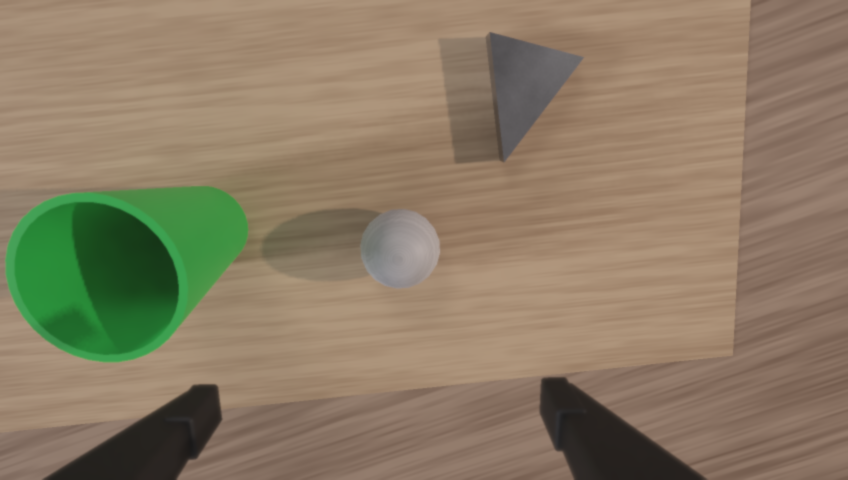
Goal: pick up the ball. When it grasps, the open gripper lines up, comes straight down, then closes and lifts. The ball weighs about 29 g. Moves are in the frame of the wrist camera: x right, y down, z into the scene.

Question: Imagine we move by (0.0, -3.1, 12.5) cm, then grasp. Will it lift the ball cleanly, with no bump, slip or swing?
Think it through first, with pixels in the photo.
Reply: Open fingertips: (324, 259) and (481, 256)
Their height above the table: 5.1 cm
Way in: clear.
Between the pads: nothing. They close 0.6 cm short of it.
Answer: No.

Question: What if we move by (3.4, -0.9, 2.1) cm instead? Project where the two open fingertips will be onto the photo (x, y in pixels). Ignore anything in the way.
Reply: (364, 347) and (635, 342)

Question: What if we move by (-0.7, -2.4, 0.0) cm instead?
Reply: (192, 306) and (511, 300)
